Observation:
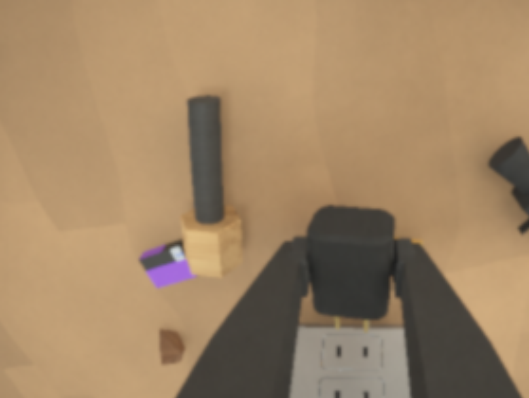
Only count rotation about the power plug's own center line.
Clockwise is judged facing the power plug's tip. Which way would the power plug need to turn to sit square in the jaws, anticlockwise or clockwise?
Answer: clockwise
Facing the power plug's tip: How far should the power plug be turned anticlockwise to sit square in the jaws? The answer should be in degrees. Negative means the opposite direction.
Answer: -9
